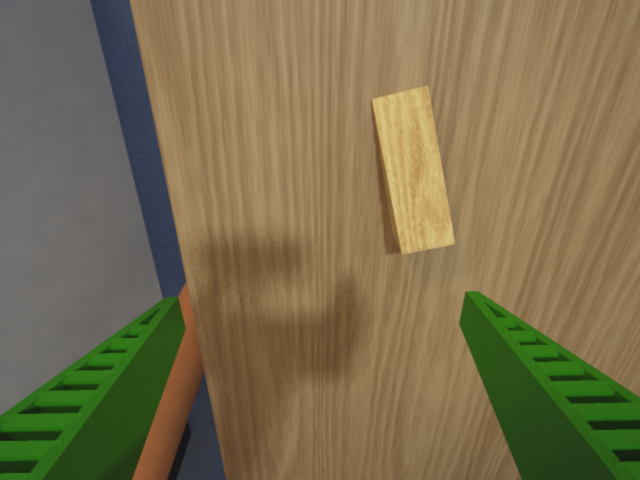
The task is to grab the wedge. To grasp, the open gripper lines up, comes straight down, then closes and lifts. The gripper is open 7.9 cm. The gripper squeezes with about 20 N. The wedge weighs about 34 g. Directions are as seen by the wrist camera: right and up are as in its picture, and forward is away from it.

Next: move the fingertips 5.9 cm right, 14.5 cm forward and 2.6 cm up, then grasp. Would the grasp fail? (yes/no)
no

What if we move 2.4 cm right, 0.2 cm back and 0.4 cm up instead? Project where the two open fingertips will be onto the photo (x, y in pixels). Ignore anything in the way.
(265, 301) and (551, 295)

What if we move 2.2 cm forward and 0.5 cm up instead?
(206, 285) and (437, 281)

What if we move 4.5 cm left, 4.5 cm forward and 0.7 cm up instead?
(111, 272) and (306, 269)

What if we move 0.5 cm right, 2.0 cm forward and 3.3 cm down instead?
(218, 400) and (453, 395)
